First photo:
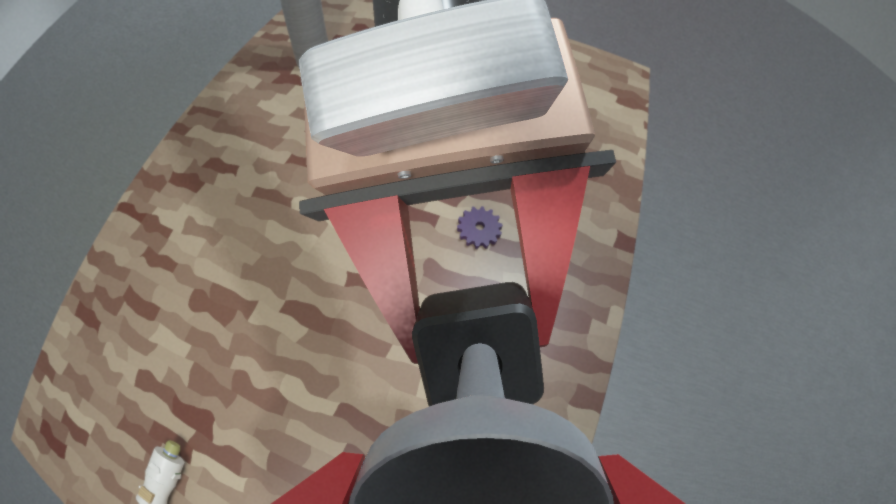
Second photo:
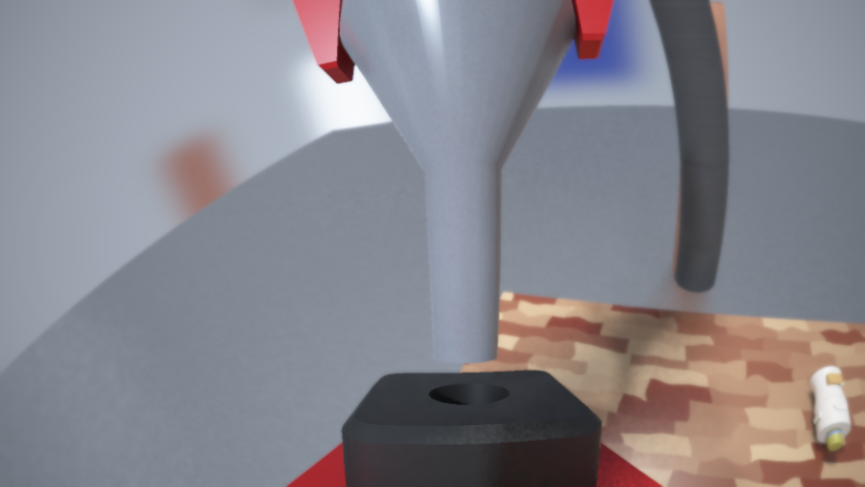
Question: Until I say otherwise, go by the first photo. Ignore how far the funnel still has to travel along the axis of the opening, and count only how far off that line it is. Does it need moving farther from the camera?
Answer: Yes.
